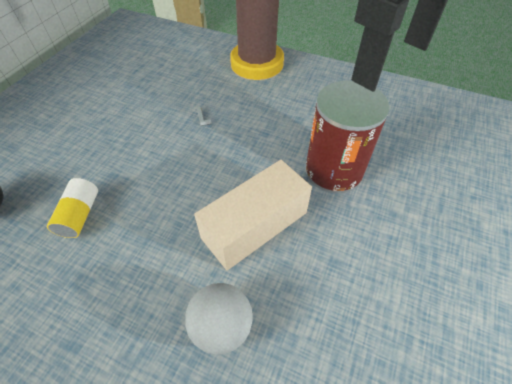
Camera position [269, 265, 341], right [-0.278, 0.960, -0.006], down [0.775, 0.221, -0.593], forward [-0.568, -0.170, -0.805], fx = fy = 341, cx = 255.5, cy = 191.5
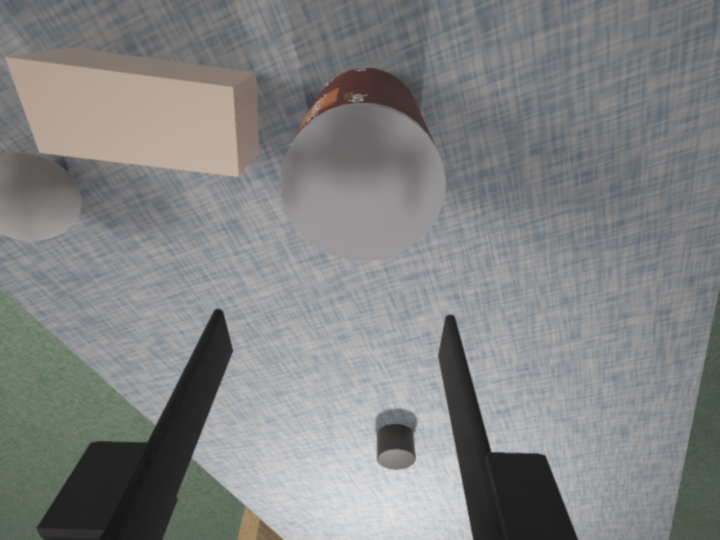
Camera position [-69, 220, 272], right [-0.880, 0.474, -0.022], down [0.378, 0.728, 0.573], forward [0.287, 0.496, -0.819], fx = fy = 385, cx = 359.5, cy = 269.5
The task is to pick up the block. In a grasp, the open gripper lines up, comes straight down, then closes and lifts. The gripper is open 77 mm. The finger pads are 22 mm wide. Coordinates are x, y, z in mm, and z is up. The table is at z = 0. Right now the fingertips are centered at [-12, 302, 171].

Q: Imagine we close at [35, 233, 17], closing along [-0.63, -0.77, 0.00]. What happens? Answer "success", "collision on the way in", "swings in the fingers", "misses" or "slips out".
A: success
